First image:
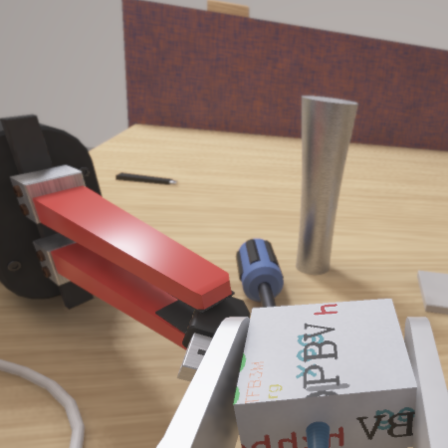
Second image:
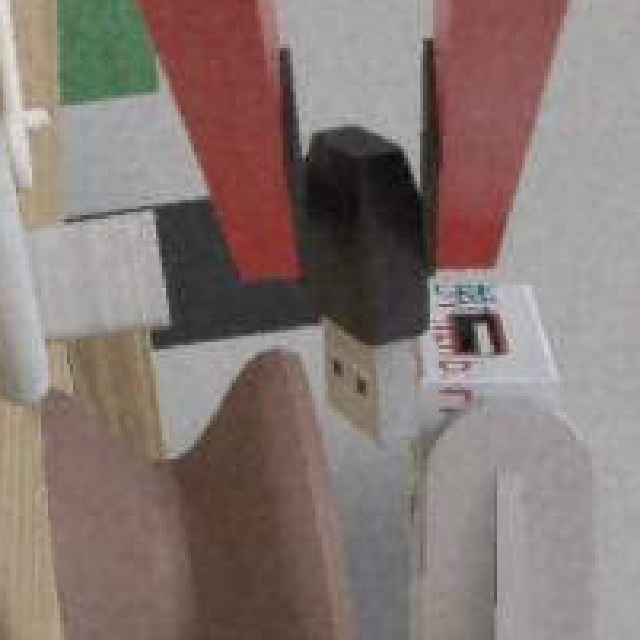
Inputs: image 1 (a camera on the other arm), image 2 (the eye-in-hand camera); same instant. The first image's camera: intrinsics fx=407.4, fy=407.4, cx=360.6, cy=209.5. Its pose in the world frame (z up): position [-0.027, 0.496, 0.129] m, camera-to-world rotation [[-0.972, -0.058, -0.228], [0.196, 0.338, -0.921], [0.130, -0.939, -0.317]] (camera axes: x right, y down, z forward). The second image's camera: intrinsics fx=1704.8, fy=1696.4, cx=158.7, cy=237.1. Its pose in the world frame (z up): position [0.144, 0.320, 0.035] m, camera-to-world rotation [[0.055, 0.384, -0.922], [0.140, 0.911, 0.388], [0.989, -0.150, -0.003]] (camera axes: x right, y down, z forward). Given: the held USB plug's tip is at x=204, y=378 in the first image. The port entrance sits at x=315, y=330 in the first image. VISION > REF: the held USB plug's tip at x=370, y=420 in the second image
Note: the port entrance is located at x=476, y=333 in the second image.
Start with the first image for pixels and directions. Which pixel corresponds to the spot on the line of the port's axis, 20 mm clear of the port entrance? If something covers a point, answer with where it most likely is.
x=314, y=281
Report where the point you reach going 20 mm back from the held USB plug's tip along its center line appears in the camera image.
x=218, y=325
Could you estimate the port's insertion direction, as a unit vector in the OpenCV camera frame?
[0.11, 0.42, -0.90]
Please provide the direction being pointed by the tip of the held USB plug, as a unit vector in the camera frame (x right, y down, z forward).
[0.14, 0.39, -0.91]
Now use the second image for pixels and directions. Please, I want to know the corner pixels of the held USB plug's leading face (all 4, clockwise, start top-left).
x=325, y=404, x=362, y=395, x=417, y=437, x=379, y=447
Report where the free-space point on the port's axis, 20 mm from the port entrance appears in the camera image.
x=478, y=176
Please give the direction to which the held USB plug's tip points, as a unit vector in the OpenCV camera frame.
[0.09, 0.94, 0.34]
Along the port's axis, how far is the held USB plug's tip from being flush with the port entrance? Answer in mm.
1.2 mm
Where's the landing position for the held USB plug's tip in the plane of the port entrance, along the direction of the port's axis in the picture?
x=370, y=431
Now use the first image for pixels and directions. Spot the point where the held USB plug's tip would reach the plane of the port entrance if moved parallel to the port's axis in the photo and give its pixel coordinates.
x=203, y=382
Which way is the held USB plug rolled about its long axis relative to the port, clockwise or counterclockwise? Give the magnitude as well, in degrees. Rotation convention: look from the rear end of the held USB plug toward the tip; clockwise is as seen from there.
28° counterclockwise
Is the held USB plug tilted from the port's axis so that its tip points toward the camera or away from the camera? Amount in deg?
2° toward
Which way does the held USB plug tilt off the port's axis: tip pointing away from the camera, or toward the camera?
Toward
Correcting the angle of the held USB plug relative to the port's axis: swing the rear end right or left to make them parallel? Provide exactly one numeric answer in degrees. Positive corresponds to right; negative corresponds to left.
1
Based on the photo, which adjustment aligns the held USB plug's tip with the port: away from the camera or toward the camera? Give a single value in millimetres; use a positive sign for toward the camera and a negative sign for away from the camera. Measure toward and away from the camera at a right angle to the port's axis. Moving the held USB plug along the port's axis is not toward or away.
18.9
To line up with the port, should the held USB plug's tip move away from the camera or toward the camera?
Toward
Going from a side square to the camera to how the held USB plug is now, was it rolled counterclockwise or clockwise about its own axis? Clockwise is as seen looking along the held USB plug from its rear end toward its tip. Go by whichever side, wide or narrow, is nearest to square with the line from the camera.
Counterclockwise
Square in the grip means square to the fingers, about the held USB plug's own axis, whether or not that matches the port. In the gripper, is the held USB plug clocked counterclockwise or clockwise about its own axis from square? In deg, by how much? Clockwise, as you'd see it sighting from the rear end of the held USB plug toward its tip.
28° counterclockwise
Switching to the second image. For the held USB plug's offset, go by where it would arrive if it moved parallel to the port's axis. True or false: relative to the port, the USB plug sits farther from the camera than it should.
False
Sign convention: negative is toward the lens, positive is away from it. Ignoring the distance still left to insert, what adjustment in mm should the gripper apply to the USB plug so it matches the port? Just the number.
28.3
